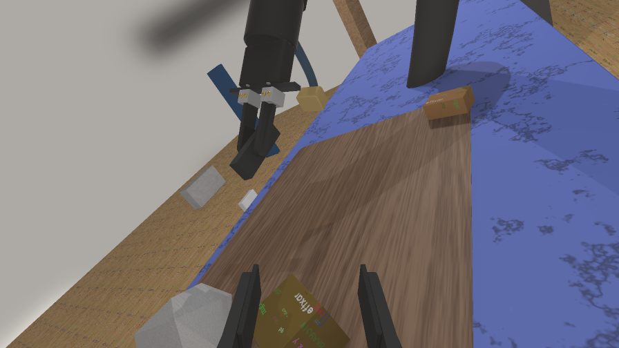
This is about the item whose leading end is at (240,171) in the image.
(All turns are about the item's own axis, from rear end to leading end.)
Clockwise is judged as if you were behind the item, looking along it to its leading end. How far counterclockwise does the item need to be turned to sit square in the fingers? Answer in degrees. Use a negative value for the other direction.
+16
